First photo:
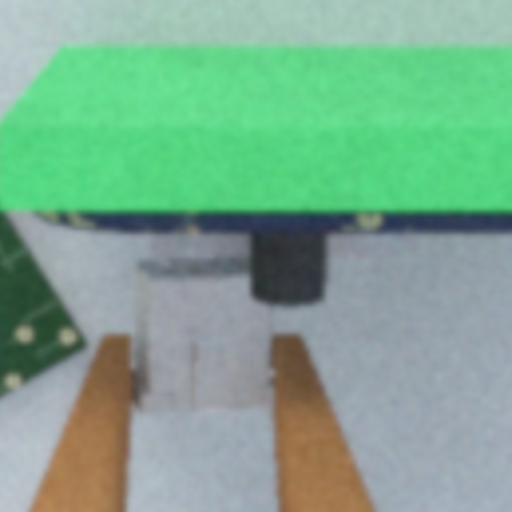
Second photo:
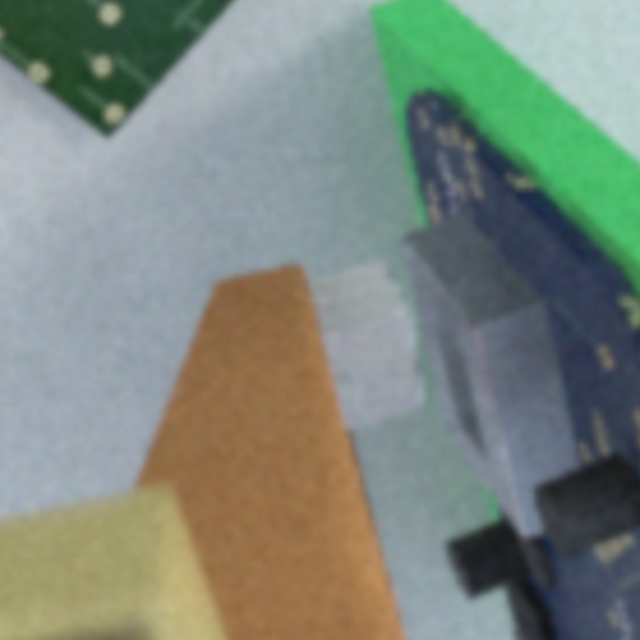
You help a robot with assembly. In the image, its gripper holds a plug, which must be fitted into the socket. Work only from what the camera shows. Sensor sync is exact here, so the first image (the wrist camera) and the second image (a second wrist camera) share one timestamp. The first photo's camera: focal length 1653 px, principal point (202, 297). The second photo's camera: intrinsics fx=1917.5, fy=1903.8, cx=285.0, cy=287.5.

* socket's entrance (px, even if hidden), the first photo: (272, 237)
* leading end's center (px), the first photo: (204, 266)
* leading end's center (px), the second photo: (403, 332)
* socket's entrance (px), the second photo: (459, 386)
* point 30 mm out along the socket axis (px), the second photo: (152, 509)
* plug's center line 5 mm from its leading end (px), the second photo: (351, 350)
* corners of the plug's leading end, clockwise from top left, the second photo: (380, 255), (410, 309), (426, 407), (397, 353)
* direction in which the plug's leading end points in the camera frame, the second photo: [0.94, -0.32, 0.11]
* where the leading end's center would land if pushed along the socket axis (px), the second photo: (438, 318)
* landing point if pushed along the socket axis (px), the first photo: (204, 233)
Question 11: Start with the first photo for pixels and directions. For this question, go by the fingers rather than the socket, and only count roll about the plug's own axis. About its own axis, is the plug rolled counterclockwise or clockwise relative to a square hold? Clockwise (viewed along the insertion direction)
clockwise
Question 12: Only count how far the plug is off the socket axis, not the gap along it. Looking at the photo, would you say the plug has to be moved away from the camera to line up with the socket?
No
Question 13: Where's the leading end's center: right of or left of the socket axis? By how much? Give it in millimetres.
6.8 mm left
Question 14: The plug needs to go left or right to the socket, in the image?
Right
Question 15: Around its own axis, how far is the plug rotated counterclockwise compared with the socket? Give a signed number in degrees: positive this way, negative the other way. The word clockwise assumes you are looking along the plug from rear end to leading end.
-13
